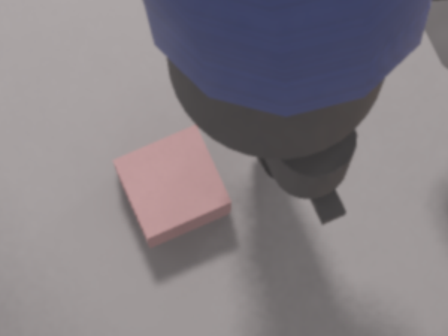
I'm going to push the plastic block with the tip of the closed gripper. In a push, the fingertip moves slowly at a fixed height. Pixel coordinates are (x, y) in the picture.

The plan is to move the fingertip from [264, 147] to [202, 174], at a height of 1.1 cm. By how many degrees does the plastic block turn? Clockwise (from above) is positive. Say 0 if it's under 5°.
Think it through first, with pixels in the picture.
In the picture, it goes mostly left.
The center of mass is at [172, 186].
The push's line passes through the center of mass.
Pushing left, through the center of mass, slides it with almost no turn.
Answer: 0
